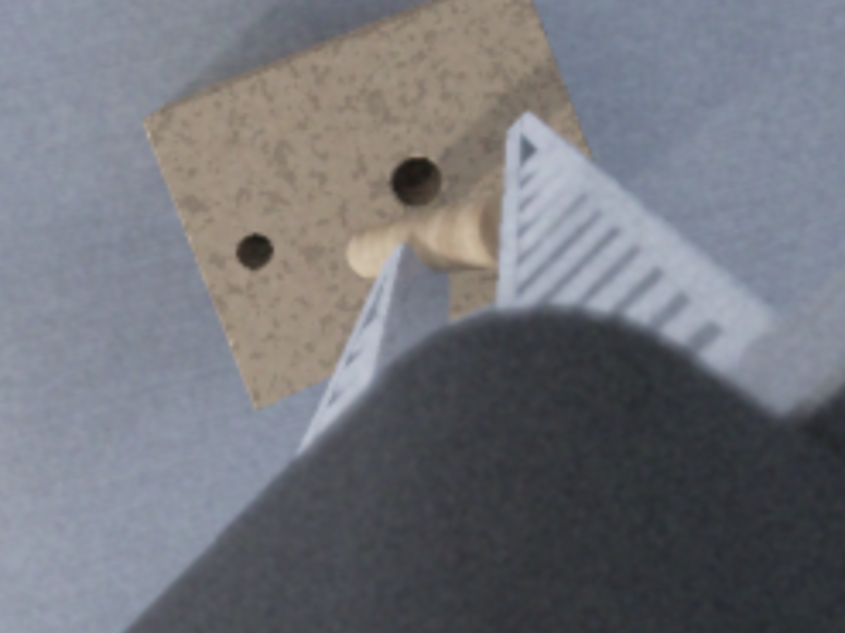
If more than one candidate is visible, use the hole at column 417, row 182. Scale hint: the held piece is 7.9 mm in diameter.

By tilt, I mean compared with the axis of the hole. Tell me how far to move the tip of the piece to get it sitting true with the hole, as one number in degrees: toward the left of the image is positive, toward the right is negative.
-12.7°
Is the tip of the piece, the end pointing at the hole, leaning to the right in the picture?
No
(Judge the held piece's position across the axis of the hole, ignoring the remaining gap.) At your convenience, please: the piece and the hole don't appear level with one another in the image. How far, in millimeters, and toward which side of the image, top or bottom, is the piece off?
Toward the bottom, 10.0 mm
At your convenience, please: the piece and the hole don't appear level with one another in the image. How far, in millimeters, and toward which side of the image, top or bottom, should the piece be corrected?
Toward the top, 10.0 mm
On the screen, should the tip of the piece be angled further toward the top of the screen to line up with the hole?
Yes
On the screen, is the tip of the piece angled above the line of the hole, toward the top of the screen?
No
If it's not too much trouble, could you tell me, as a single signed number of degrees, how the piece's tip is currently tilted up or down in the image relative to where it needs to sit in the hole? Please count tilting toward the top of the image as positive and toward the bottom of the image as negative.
-16.4°
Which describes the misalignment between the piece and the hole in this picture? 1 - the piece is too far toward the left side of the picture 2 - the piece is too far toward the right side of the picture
1
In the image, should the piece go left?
No
